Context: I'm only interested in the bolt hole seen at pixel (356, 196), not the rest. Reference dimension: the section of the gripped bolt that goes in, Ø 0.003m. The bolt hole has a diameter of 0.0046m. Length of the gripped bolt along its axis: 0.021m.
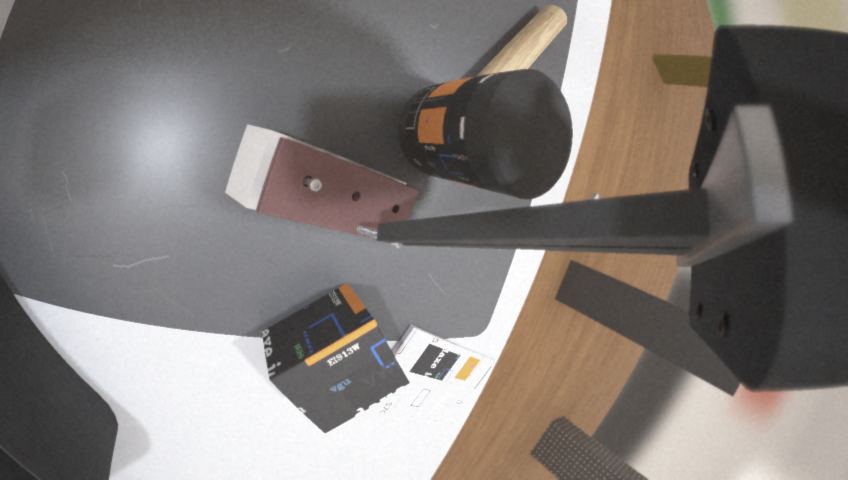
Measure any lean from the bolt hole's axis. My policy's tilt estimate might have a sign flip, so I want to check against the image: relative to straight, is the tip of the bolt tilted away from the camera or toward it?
The tip is tilted toward the camera.
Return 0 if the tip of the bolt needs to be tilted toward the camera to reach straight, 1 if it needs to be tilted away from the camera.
1
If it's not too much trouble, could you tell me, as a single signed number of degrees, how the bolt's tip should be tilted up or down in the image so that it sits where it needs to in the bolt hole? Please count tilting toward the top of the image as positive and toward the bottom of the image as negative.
+9°
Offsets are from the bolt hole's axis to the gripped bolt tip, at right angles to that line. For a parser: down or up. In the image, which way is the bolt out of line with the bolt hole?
down
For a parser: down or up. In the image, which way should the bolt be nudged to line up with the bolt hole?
up
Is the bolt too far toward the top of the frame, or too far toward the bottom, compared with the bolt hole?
Too far toward the bottom
